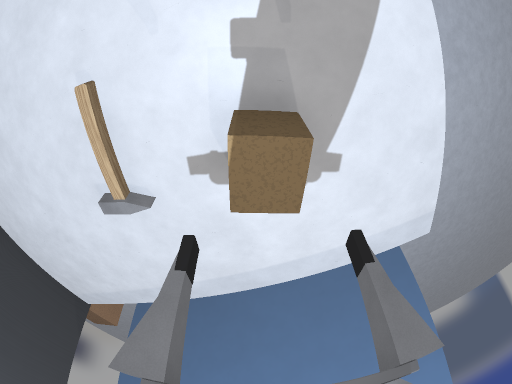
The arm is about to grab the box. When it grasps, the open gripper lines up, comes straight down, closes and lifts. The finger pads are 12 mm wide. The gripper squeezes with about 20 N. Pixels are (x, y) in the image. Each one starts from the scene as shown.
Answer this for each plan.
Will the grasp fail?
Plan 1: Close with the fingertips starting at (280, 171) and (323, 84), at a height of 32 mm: Yes.
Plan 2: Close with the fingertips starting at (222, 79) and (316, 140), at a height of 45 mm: Yes.
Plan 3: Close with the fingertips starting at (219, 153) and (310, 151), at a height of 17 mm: No.
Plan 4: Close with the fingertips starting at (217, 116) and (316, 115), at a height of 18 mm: No.
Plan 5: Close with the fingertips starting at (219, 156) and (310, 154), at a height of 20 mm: No.
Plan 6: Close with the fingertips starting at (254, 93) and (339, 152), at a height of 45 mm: Yes.
